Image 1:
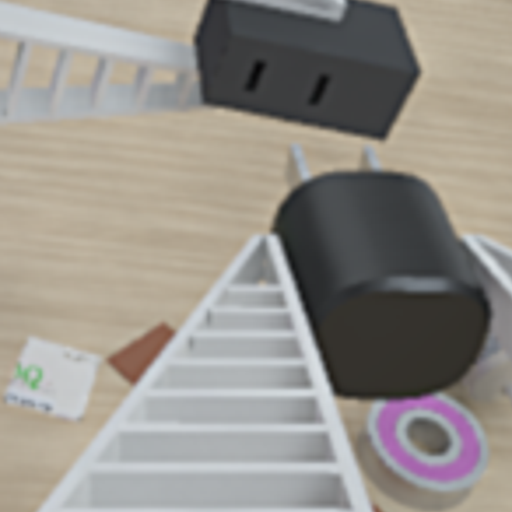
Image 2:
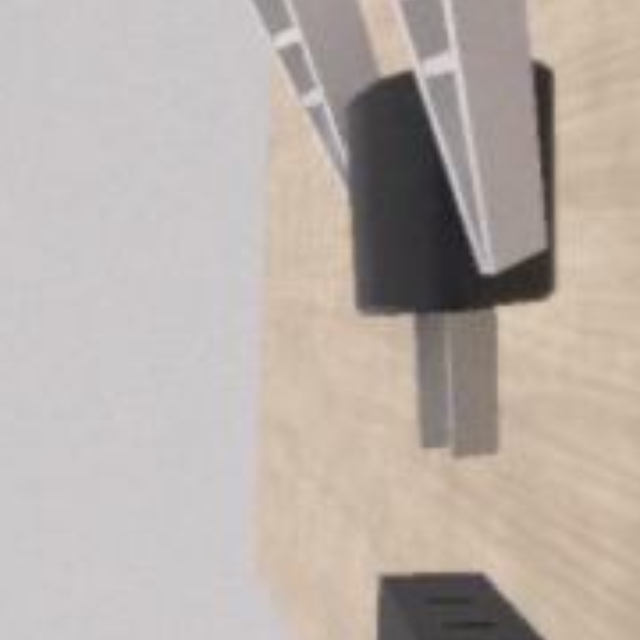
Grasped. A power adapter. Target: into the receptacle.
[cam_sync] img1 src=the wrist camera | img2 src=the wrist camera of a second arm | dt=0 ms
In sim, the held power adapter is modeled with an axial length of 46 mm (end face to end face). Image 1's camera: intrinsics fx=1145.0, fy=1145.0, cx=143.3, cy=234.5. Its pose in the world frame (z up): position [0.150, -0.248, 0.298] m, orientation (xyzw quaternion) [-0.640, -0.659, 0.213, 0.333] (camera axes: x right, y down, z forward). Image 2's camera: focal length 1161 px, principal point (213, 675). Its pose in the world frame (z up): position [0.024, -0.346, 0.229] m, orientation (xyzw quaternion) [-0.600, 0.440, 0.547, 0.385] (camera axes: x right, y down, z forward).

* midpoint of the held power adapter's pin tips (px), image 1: (327, 159)
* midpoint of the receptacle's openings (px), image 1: (287, 83)
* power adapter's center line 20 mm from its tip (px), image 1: (354, 232)
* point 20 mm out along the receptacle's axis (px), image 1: (303, 151)
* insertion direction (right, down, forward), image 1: [-0.04, -0.68, 0.73]
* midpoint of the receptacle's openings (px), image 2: (459, 612)
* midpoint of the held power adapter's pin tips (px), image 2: (457, 451)
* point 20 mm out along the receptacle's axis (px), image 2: (467, 469)
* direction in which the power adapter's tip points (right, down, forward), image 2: [0.09, 0.95, 0.30]
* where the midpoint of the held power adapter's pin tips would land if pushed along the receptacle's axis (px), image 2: (448, 605)
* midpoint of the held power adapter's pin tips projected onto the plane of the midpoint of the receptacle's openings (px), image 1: (308, 84)
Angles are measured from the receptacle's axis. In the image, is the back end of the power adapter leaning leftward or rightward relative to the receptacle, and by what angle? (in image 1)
Rightward, 4°
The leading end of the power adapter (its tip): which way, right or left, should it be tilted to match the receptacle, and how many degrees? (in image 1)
Right, 4°
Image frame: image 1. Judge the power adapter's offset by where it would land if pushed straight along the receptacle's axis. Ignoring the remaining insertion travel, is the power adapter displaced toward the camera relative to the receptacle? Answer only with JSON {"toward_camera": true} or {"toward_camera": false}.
{"toward_camera": false}
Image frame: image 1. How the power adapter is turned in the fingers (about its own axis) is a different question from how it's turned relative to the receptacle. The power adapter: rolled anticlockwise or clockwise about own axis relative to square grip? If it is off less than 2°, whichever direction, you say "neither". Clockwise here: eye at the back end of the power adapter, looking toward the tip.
clockwise
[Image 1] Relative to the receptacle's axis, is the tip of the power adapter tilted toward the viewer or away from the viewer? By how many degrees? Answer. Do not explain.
3° away
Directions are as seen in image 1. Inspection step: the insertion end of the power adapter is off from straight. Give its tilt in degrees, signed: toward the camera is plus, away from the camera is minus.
-3°
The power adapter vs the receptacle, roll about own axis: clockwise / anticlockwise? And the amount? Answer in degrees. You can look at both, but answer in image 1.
10° anticlockwise
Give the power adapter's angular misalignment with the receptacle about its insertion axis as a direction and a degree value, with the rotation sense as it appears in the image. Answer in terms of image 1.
anticlockwise 10 deg
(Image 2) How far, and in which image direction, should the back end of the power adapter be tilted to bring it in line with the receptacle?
5° to the right
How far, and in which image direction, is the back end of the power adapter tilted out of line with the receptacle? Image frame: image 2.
5° to the left
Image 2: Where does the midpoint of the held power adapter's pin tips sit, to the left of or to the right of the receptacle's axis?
left
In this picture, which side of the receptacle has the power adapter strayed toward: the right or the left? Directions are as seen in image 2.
It has strayed toward the left.
